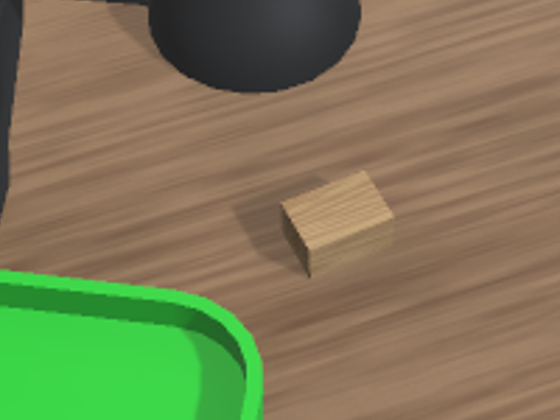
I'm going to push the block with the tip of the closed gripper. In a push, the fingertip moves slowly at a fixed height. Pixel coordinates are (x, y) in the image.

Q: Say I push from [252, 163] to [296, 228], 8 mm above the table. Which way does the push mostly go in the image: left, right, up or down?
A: down

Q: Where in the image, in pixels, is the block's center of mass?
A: [337, 224]

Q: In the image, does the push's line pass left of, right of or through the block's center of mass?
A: Left of it

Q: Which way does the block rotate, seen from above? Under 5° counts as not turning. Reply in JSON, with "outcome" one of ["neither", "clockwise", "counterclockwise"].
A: {"outcome": "counterclockwise"}
